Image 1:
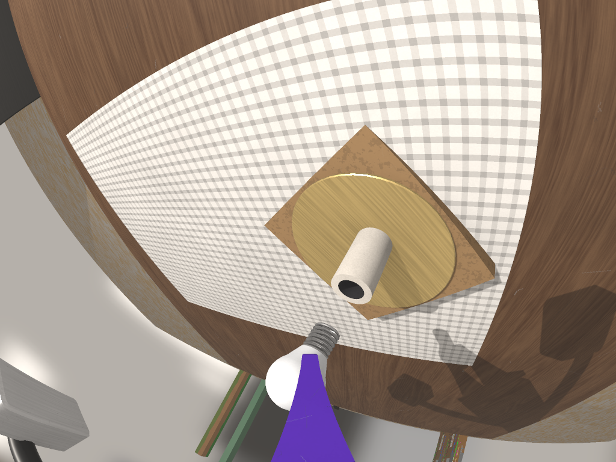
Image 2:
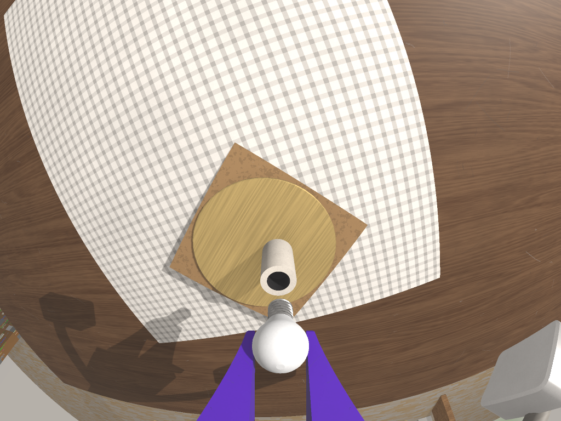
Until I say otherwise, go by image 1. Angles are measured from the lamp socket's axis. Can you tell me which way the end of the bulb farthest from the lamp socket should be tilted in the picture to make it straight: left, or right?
Right
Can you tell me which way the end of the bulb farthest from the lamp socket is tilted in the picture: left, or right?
Left
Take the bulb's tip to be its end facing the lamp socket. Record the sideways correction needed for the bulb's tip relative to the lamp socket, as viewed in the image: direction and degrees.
Left, 2°
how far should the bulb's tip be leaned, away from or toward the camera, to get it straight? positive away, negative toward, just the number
+2°
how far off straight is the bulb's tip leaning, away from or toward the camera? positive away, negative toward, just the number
-2°
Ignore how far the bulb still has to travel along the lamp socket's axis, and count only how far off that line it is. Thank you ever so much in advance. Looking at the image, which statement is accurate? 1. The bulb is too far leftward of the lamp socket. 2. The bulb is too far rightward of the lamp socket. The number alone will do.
1
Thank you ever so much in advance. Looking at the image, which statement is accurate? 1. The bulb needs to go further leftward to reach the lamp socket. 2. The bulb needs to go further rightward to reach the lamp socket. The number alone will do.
2
